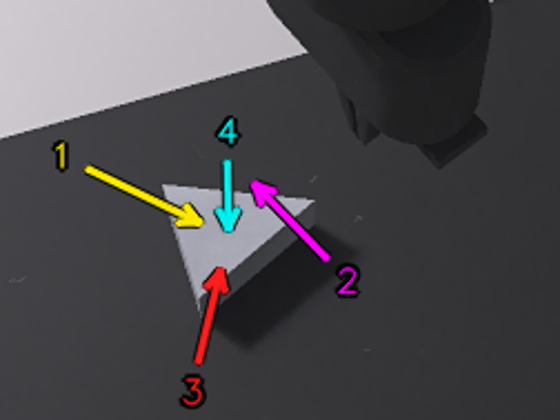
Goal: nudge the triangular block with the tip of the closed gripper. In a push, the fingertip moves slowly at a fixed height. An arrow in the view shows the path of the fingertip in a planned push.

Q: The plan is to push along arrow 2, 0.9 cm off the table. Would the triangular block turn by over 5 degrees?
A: Yes.
